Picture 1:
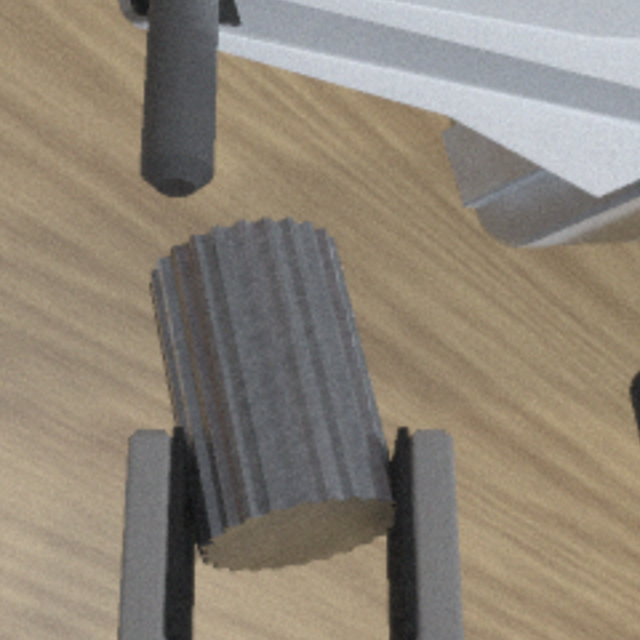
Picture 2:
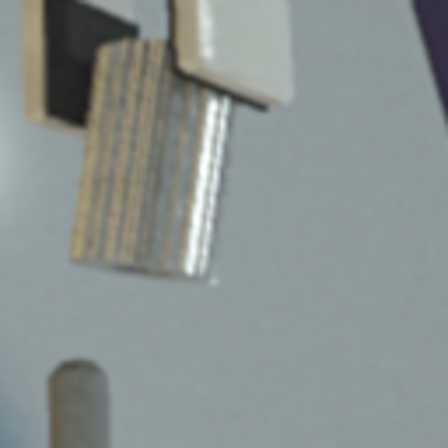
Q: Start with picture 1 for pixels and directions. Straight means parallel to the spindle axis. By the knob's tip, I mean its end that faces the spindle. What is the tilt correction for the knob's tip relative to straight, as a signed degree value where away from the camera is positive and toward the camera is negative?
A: -2°
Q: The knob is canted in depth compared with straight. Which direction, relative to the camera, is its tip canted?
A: Away from the camera
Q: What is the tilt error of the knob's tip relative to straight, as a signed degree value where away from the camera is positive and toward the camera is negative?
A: +2°
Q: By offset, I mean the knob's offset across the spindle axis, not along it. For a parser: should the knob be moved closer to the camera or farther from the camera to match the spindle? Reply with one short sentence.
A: It should be moved farther from the camera.
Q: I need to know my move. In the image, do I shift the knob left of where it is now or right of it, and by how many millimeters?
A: Left of it, 6.0 mm
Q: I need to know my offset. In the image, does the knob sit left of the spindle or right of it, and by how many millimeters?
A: Right of it, 6.0 mm
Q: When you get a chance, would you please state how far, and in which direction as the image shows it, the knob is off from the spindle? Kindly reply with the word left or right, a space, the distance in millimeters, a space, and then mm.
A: right 6.0 mm
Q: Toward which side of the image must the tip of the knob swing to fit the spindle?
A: Right
